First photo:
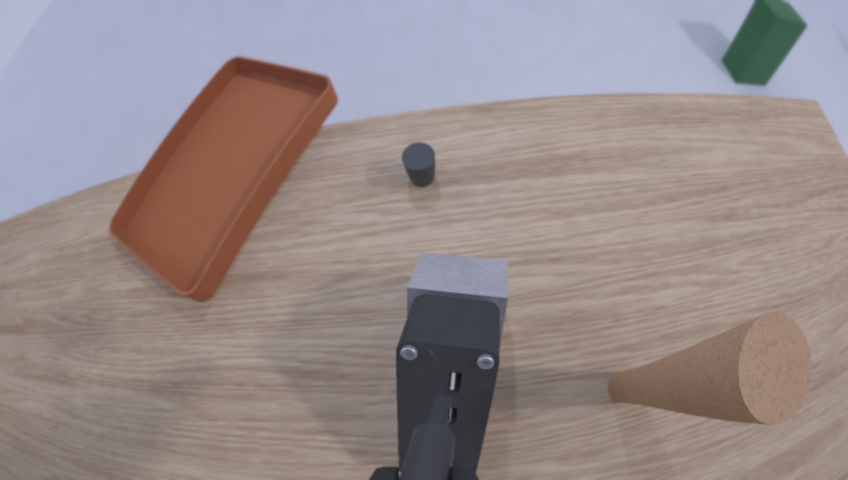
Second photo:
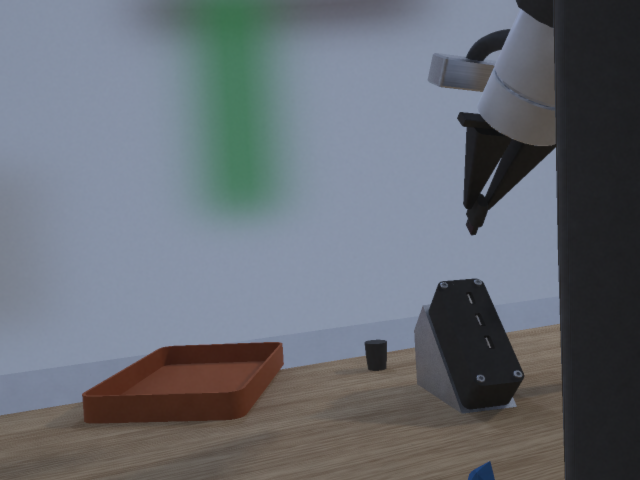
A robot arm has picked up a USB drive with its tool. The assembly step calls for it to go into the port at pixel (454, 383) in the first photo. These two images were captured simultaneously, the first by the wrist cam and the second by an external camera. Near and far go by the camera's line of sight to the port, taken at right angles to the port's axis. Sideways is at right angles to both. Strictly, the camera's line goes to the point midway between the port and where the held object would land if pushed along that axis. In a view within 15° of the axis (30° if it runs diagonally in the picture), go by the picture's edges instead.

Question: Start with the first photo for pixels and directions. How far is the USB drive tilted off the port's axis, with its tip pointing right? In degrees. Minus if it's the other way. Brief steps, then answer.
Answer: Tip at (442, 410)
20 mm back along its center line: (428, 470)
If it were straight, that would be at (430, 470)
The difference has a component of 2.7 px left
At about 4.26 px/mm, that's 2.7 / 4.26 = 0.6 mm
Its rear end leans asin(0.6 / 20) = 2° that way, so its tip points right
Answer: 2
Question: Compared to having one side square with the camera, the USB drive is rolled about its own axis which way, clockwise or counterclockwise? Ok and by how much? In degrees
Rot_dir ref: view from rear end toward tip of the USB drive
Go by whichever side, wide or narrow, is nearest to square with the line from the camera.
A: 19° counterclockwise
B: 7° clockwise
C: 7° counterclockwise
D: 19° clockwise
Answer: C
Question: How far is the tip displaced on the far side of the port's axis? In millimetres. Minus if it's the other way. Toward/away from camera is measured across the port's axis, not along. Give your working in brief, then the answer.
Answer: The first photo: tip at (442, 410), port at (454, 383)
The second photo: tip at (470, 229), port at (471, 298)
Let g be the gap along the axis, d the offset away from the first photo's camera, and s the offset to the right in the first photo
s ≈ -2.6 mm
In the first photo it looks 7.9 mm out along the axis: 0.71 g + 0.71 d + 0.01 s = 7.9
In the second photo it looks 49.9 mm out along the axis: 0.67 g - 0.61 d + 0.42 s = 49.9
Solving: g = 45.2 mm, d = -34.0 mm
Answer: -34.0
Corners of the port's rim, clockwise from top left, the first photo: (449, 371), (462, 373), (459, 394), (447, 392)
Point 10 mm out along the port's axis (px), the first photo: (452, 400)
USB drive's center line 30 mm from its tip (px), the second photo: (479, 203)
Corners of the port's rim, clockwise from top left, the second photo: (465, 292), (471, 291), (476, 304), (470, 304)
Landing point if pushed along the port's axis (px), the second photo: (456, 266)
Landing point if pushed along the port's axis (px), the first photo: (458, 316)
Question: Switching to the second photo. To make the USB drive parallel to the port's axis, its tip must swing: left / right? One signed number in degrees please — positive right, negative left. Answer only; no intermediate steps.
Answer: -1
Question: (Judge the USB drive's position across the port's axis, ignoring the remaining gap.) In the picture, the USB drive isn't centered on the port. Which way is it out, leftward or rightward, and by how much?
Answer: Leftward, 20.4 mm
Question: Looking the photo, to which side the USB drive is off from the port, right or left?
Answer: Left
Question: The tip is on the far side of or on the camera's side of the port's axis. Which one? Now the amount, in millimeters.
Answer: Far side, 27.1 mm
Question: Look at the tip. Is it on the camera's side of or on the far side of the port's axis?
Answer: Far side
